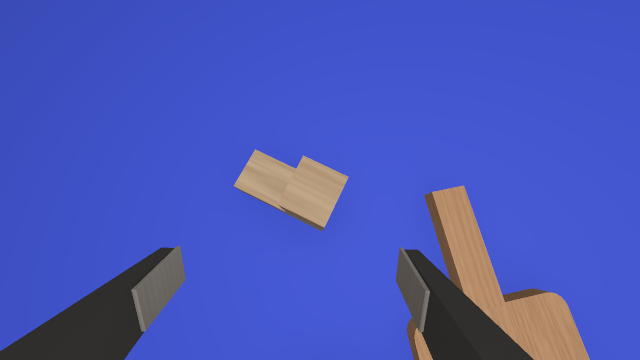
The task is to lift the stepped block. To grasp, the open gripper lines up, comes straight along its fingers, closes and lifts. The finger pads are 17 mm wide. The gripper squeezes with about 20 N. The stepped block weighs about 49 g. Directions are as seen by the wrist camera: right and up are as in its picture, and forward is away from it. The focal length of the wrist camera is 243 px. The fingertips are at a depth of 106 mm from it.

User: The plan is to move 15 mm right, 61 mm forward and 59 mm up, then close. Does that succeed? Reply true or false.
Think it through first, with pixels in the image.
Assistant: Open fingertips: (256, 146) and (391, 147)
Their height above the table: 39 mm
Way in: clear.
The fingers overlap it by 27 mm from their tips.
They meet a corner or a slope.
That's too steep for friction to hold.
Answer: false

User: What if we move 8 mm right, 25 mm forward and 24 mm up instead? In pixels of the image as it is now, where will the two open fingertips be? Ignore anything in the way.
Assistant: (223, 203) and (396, 204)

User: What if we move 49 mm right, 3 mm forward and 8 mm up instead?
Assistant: (297, 242) and (504, 244)

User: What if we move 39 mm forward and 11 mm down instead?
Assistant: (220, 258) and (376, 259)

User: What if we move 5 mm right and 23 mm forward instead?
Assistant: (217, 248) and (392, 249)

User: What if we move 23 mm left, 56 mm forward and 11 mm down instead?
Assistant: (196, 251) and (336, 252)

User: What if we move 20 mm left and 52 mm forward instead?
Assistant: (197, 235) and (341, 236)

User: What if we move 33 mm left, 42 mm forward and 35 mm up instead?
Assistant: (169, 181) and (322, 182)
